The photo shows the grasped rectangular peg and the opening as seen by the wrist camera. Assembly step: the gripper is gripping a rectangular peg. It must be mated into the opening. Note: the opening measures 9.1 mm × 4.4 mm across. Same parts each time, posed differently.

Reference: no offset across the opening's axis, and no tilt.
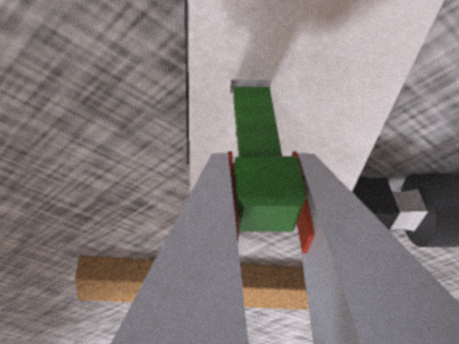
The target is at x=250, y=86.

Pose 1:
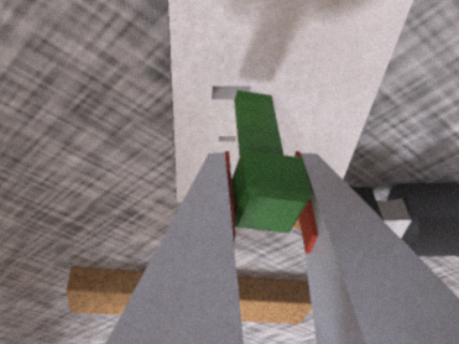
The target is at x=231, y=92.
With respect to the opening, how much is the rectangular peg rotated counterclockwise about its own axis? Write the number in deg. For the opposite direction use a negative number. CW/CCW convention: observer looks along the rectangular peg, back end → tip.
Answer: -10
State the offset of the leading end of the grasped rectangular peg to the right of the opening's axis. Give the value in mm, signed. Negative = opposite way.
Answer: 5
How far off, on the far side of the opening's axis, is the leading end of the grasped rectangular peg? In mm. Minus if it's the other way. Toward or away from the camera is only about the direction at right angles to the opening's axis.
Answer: -1
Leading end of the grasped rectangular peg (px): x=252, y=97
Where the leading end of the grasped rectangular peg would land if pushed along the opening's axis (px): x=251, y=86
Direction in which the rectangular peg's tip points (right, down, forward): [0.02, -0.62, 0.79]
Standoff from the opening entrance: 4 mm

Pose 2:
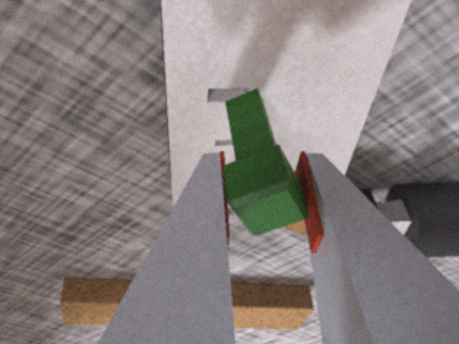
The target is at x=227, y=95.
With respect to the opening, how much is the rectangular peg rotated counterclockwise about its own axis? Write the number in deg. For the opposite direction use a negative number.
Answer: 27
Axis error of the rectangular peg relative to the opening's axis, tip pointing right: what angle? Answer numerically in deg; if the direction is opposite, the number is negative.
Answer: -3
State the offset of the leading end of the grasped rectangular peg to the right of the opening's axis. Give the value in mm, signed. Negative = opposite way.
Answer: 4
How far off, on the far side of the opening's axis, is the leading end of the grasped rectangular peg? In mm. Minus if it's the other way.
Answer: 1
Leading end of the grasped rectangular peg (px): x=243, y=99
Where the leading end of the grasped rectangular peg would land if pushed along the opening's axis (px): x=242, y=95
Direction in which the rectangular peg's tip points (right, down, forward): [-0.06, -0.59, 0.80]
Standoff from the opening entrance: 1 mm

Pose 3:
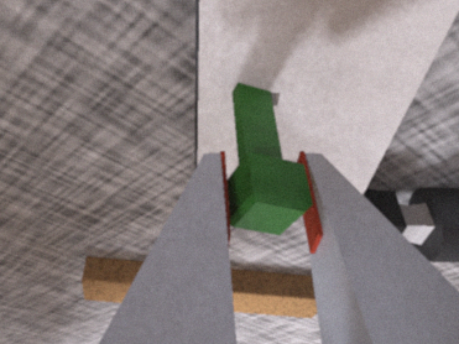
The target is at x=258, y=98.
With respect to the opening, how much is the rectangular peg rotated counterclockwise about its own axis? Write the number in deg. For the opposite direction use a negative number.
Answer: -20
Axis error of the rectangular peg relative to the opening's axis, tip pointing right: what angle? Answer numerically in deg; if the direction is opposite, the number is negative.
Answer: -2
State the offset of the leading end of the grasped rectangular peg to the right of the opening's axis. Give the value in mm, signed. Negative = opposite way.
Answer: -2
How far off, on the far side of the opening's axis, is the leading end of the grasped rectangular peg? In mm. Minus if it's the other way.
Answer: -3
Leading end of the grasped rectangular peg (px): x=251, y=90
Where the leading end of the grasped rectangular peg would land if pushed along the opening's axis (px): x=251, y=89
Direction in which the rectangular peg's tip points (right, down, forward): [0.00, -0.70, 0.72]
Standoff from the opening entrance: 0 mm

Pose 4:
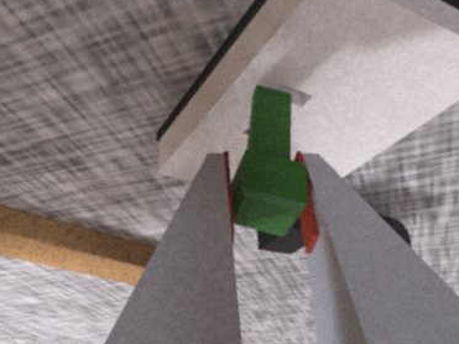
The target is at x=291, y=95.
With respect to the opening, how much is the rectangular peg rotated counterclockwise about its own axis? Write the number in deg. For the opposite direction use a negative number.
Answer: 16
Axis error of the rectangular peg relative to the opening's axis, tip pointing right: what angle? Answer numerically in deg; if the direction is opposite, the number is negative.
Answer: 7
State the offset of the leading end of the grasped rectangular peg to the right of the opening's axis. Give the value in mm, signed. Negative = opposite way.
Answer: -4
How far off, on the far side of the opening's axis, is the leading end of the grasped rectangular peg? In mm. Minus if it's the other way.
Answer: -3
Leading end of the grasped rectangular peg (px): x=271, y=93
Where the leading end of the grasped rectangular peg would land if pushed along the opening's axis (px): x=271, y=90
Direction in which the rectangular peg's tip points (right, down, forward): [0.18, -0.67, 0.72]
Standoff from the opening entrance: 1 mm

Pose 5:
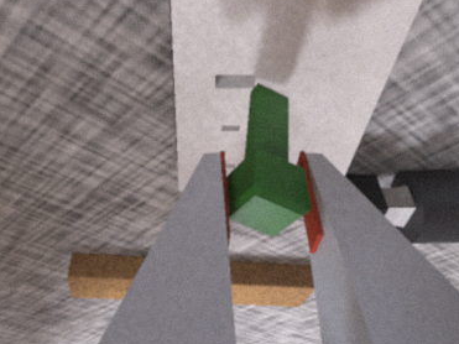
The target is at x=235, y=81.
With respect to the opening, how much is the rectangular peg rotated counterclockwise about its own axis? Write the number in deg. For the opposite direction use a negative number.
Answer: -26
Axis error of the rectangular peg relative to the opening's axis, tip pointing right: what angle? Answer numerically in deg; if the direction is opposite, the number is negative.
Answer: 9
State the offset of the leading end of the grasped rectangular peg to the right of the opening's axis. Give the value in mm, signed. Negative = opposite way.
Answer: 7
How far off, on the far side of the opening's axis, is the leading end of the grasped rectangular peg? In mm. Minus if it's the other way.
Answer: 3
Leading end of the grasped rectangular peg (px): x=269, y=93
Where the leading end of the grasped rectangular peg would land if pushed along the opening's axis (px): x=268, y=85
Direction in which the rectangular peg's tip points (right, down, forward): [0.16, -0.66, 0.73]
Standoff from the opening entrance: 3 mm

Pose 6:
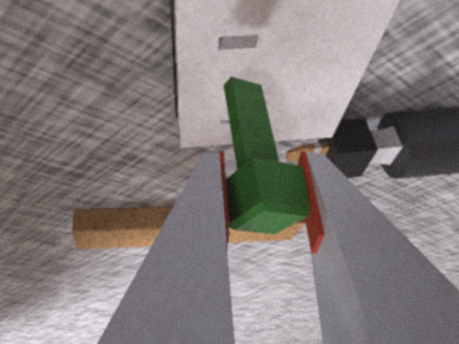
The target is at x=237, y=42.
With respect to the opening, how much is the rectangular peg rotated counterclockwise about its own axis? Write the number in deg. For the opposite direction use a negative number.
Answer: -27
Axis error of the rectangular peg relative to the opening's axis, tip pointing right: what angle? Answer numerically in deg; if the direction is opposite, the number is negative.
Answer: 0
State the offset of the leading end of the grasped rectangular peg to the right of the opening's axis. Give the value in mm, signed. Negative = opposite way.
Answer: -1
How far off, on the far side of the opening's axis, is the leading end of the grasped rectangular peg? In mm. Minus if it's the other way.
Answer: 2
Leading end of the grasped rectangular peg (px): x=242, y=84
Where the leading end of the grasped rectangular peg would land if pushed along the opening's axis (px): x=235, y=50
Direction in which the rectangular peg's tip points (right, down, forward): [-0.08, -0.78, 0.62]
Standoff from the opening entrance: 10 mm

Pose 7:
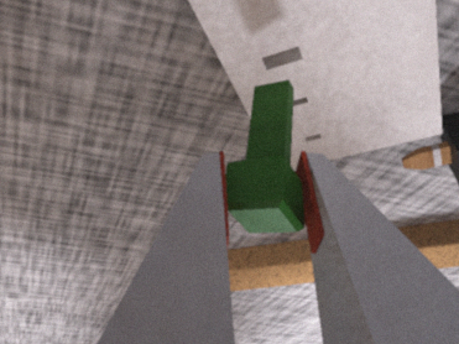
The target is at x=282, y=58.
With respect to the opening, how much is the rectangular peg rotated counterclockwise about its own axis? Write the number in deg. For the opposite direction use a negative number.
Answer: 5
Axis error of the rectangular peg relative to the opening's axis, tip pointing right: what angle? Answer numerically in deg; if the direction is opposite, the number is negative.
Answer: 12
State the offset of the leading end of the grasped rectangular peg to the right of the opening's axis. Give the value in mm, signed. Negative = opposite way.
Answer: -3
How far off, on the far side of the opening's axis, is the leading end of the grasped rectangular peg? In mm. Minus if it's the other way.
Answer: -2
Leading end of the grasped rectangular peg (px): x=274, y=86
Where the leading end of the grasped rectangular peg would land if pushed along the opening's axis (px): x=268, y=55
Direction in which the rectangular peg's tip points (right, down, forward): [0.19, -0.75, 0.64]
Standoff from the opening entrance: 11 mm
